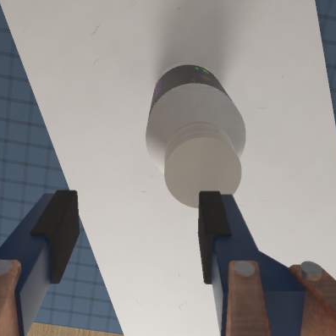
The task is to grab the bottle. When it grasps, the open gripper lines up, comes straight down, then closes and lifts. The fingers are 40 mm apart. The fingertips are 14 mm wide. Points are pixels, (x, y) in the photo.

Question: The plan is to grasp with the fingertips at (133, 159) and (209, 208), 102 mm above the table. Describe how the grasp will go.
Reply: It slips out as the fingers close.
